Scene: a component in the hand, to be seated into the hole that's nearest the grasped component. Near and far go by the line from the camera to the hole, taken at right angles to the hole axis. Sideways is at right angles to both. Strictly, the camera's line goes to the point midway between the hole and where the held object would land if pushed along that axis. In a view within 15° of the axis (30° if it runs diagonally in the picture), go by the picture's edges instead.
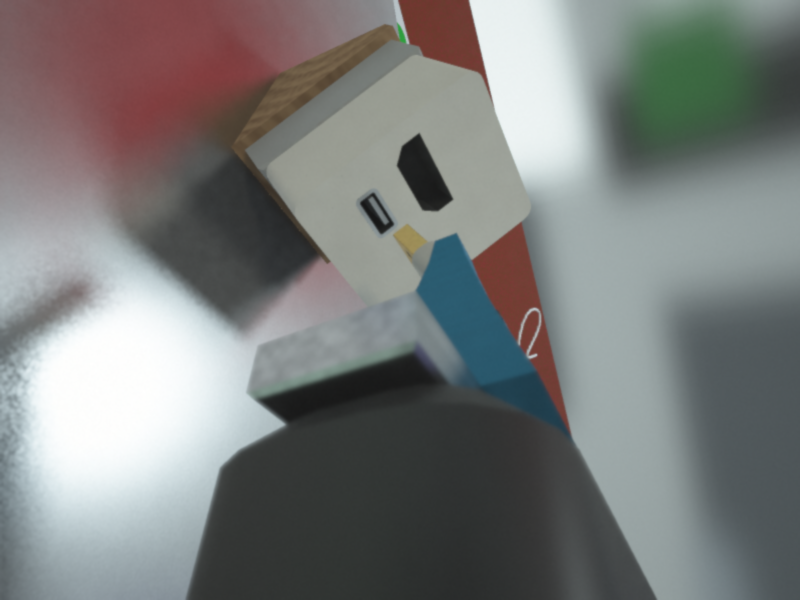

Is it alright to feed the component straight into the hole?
Yes. It's lined up and straight, so push it straight in.
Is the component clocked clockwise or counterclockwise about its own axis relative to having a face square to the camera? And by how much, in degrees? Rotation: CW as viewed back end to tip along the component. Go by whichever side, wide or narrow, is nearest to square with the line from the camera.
Clockwise, 11°
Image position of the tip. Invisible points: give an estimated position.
(410,245)
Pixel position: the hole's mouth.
(377,214)
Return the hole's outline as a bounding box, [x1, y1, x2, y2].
[358, 191, 395, 235]
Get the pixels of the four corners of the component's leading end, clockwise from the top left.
(392,234), (407,222), (427,256), (413,267)
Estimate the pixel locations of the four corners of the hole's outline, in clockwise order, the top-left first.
(358,202), (373,191), (395,224), (381,235)
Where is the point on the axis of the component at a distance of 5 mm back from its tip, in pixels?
(419,254)
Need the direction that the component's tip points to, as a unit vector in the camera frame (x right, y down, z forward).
[-0.42, -0.49, 0.76]
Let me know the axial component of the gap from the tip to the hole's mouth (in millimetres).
21.2 mm
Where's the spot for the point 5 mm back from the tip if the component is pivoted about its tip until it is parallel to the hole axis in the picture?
(419,254)
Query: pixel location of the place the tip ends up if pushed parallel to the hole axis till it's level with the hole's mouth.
(377,214)
